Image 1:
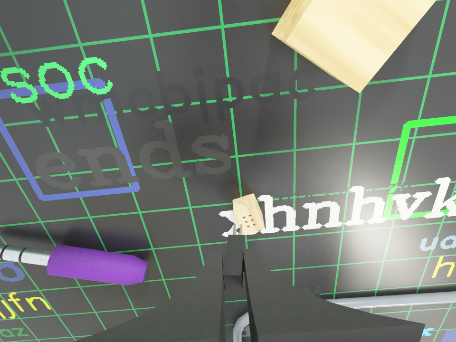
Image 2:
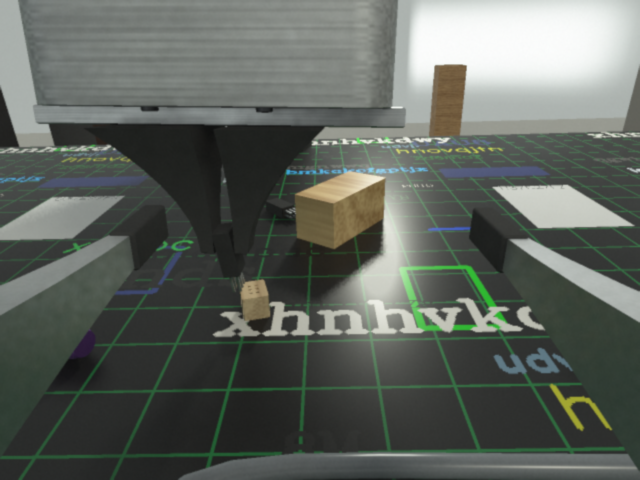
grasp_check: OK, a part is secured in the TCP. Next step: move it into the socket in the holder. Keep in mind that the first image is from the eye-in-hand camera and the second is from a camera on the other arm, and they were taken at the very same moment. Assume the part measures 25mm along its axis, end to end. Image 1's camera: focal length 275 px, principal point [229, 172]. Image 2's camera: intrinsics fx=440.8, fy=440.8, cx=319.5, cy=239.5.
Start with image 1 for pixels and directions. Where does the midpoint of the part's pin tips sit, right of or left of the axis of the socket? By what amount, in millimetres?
left, 4.7 mm
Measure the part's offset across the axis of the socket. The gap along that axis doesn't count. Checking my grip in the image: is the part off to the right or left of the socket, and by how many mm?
Left, 4.7 mm
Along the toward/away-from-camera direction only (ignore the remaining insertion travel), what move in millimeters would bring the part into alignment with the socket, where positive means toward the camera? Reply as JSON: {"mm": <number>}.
{"mm": 2.0}
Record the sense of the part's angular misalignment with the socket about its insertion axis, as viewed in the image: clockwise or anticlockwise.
clockwise
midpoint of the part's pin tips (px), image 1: [238, 229]
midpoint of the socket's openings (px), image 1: [249, 221]
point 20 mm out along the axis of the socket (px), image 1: [253, 260]
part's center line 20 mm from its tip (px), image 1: [233, 271]
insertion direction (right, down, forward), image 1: [-0.01, -0.51, 0.86]
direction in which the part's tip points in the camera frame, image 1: [0.11, -0.54, 0.84]
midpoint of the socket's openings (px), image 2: [253, 289]
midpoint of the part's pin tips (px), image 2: [239, 287]
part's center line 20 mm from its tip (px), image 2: [226, 239]
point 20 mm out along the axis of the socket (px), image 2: [248, 240]
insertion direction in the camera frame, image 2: [0.03, 0.91, 0.42]
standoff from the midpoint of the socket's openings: 2.0 mm
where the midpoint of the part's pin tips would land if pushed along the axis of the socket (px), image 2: [239, 292]
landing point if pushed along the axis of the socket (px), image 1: [238, 226]
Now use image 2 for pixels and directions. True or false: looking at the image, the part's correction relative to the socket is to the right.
True
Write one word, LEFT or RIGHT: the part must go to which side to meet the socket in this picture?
RIGHT
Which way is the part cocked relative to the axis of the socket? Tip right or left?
right
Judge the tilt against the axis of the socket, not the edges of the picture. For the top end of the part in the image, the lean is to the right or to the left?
left
